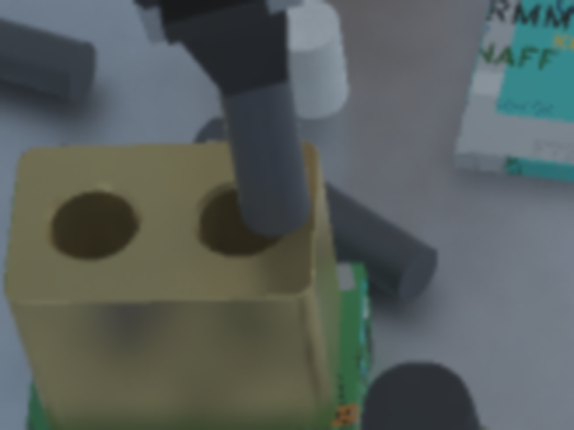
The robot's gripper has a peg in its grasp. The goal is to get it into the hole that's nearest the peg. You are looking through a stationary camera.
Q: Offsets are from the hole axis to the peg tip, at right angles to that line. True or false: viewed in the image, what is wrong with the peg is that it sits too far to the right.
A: True

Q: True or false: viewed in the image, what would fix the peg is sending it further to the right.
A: False
